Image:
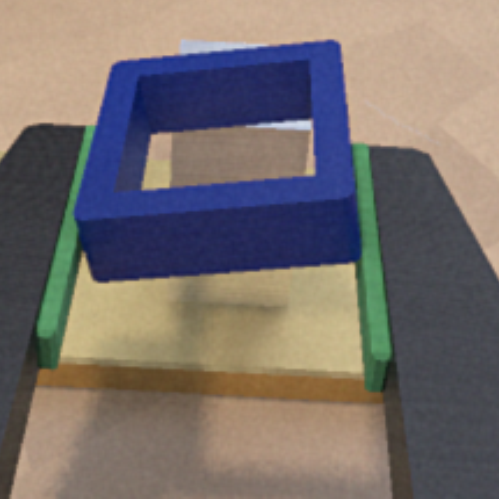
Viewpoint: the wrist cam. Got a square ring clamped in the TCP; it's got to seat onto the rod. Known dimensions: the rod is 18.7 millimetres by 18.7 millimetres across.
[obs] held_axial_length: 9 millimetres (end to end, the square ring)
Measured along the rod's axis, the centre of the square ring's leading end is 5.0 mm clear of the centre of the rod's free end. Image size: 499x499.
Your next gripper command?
Tilt the square ring's top 12 degrees to the right and 3 degrees toward the viewer, pivoting on its bottom. Move the square ring 25.4 mm away from the viewer. Then guide it straight on.

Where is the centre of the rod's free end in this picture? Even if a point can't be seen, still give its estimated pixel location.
[242, 82]

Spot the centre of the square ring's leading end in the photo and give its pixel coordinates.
[230, 183]

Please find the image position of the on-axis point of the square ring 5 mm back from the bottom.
[224, 149]

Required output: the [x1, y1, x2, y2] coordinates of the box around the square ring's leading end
[89, 97, 362, 286]

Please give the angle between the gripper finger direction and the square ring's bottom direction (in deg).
92

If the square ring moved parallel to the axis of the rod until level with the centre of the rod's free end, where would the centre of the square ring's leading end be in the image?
[227, 213]

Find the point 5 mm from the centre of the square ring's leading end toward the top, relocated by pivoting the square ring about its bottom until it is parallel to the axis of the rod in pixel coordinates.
[232, 151]
